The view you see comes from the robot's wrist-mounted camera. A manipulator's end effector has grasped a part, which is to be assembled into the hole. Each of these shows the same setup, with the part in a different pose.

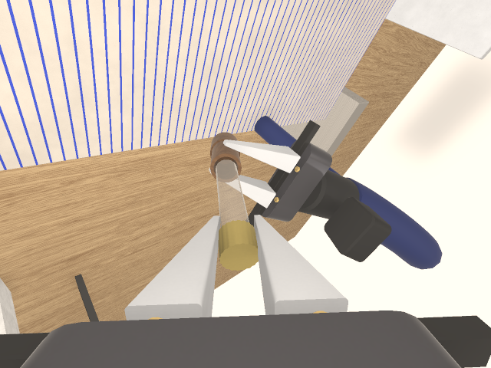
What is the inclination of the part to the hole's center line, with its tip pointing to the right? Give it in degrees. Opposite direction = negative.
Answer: -3
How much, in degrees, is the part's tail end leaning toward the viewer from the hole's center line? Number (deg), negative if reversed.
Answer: -9
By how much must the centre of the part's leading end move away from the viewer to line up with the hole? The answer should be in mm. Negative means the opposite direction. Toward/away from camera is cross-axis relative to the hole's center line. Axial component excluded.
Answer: +4.4
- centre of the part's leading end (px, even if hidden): [226, 168]
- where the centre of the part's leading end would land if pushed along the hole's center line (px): [225, 162]
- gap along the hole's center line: 10.8 mm

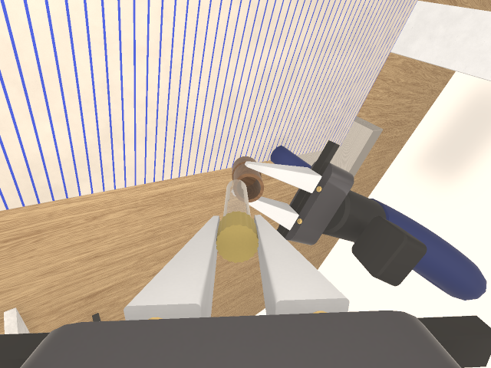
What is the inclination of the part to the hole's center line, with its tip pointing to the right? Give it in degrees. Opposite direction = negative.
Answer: 0
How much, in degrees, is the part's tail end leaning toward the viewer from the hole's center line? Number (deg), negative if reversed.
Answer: +1
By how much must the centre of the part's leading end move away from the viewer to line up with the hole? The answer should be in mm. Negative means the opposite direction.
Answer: +2.6
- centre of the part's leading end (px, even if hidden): [236, 188]
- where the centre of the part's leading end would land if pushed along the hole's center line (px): [236, 186]
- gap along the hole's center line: 6.1 mm

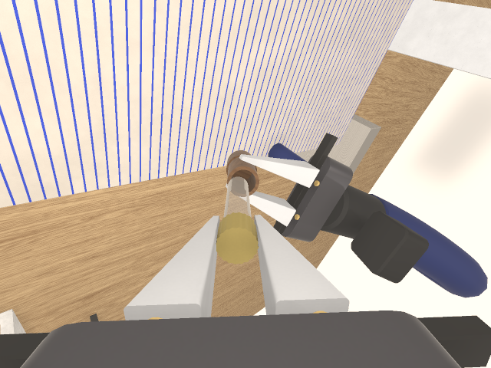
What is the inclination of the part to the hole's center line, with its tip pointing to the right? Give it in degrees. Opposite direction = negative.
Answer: +2
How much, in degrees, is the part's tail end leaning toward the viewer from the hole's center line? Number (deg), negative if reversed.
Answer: -2
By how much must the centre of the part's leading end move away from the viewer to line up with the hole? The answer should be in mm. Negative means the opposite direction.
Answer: -2.3
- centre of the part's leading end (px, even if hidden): [238, 185]
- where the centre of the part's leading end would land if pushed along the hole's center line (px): [237, 185]
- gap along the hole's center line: 0.4 mm

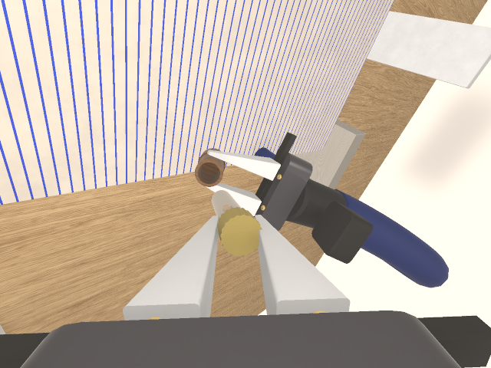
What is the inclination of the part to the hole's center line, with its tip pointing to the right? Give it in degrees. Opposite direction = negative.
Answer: -6
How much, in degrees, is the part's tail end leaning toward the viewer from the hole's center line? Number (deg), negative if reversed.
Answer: +9
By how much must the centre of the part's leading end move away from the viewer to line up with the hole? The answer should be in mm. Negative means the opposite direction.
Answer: -10.6
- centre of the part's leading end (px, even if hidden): [221, 199]
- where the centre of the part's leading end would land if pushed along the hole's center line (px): [222, 188]
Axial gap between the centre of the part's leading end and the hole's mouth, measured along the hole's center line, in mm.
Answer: Unclear from nearly end-on: probably 17 to 37 mm. A look from the side would help.

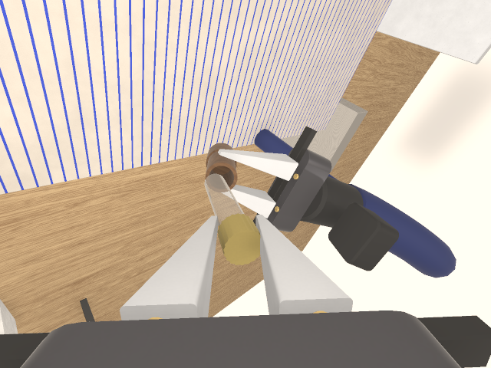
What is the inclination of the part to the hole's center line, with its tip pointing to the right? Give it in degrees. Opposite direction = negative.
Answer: -11
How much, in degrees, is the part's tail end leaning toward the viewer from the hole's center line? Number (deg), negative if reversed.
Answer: 0
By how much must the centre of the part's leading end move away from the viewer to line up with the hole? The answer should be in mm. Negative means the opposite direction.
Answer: -2.4
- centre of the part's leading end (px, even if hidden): [214, 182]
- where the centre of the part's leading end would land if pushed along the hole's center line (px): [214, 180]
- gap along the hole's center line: 3.9 mm

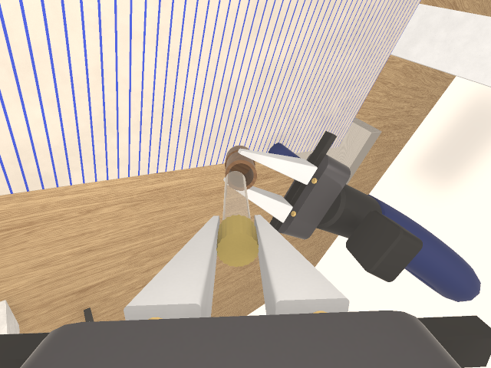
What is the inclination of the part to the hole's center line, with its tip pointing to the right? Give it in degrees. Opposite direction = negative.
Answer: 0
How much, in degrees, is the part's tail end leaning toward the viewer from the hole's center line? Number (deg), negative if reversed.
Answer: -7
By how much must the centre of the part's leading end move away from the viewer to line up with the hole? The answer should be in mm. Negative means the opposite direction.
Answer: -2.0
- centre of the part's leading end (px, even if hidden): [235, 179]
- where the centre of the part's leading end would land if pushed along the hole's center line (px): [235, 178]
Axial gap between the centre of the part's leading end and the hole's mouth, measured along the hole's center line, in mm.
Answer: Unclear at this size: probably 0 to 12 mm. A closer look would settle it.

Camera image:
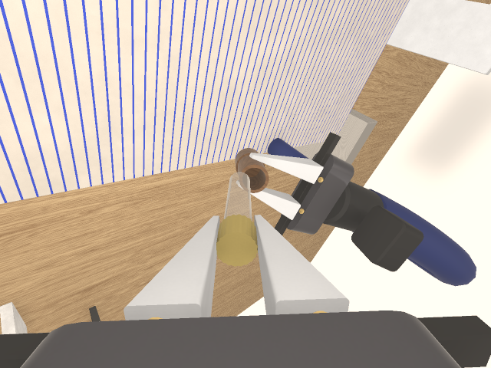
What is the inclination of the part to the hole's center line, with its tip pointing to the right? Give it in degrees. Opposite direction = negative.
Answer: +4
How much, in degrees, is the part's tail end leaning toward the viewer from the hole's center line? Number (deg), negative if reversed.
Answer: -4
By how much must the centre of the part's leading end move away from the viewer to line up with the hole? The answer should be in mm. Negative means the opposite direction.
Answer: +5.3
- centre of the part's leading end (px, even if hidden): [239, 180]
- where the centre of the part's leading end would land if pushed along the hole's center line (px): [239, 175]
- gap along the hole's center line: 12.2 mm

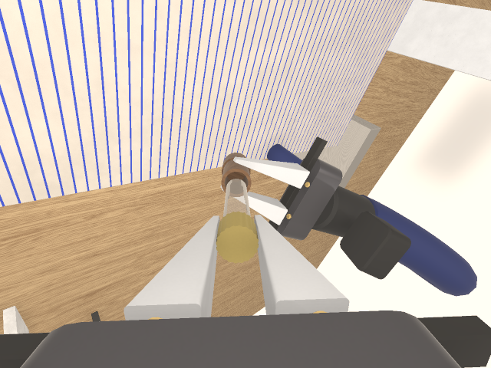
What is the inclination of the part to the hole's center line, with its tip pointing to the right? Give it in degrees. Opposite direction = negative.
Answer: 0
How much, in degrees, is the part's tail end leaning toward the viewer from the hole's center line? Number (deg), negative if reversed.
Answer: 0
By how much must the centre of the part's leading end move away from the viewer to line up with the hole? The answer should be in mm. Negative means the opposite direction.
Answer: 0.0
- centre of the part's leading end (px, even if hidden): [236, 187]
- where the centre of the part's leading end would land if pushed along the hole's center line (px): [236, 183]
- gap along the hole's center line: 11.1 mm
